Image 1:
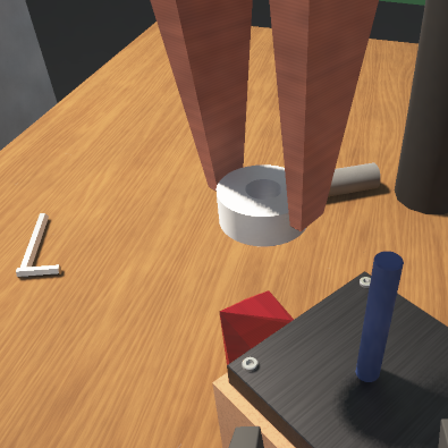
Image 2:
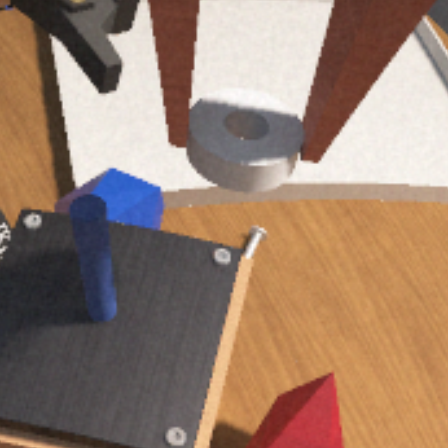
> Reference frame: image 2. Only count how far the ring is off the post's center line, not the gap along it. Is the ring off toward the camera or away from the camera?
away from the camera
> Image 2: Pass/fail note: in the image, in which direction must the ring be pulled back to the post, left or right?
Left
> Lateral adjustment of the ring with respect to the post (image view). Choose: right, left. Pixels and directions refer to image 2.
Left
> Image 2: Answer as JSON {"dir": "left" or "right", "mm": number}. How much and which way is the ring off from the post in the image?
{"dir": "right", "mm": 32}
